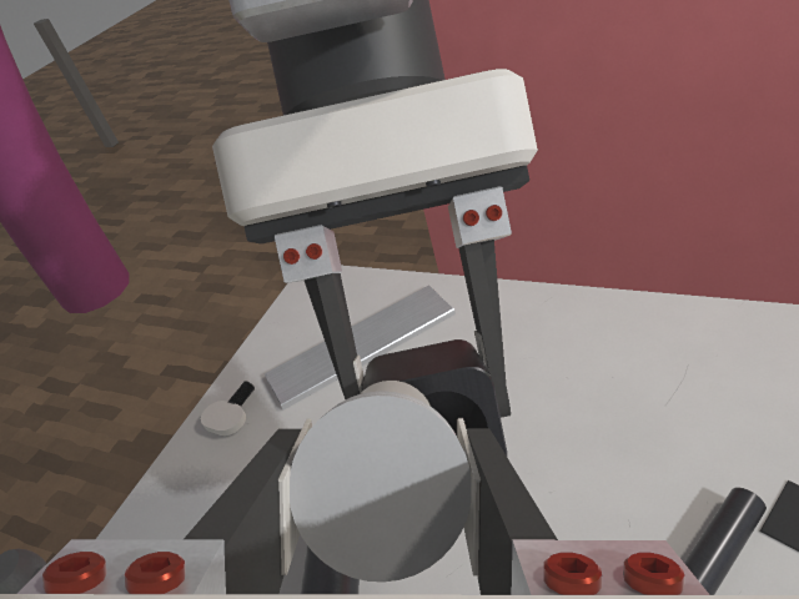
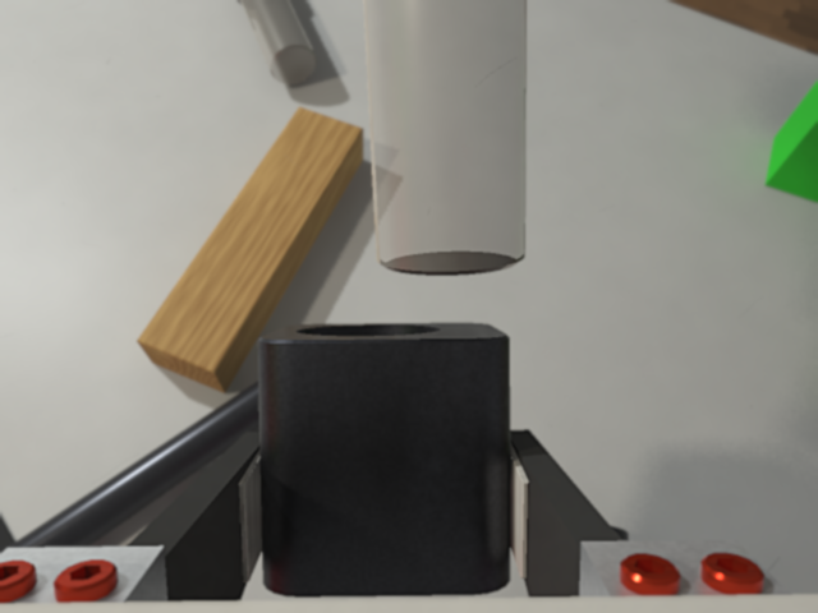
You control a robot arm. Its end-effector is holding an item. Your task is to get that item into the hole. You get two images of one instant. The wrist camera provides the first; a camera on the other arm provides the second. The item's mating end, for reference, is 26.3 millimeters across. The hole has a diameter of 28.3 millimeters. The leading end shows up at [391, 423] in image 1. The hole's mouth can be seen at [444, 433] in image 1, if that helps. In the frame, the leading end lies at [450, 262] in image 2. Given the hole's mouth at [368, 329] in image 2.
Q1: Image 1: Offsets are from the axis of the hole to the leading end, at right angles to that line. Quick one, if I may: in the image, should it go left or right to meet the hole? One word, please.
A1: right

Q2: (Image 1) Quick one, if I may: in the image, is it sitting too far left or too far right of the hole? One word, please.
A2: left

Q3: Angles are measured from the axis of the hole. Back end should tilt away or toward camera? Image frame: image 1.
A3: away

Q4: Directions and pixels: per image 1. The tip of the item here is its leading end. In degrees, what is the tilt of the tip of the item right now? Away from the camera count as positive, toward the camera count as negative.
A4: +12°

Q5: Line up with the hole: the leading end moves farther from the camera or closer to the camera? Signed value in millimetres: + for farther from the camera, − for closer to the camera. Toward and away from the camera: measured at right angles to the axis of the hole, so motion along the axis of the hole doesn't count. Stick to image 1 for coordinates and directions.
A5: 9.3

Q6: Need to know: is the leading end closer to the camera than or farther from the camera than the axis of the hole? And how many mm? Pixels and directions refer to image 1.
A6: Closer, 9.3 mm
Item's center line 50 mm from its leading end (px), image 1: [386, 452]
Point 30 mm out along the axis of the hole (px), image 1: [452, 470]
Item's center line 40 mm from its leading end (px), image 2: [444, 21]
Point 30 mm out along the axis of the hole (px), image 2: [366, 176]
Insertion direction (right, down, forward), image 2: [0.01, 1.00, 0.05]
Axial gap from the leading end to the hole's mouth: 12.9 mm
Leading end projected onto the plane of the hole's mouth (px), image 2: [451, 334]
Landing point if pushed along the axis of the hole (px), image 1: [391, 410]

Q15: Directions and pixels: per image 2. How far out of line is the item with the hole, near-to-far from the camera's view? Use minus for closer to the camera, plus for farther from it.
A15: -11.1 mm

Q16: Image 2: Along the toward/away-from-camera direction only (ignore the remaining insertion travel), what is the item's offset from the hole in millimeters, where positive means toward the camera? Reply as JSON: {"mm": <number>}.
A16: {"mm": 11.1}

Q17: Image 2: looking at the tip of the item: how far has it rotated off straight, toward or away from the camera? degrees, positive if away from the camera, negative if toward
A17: +12°
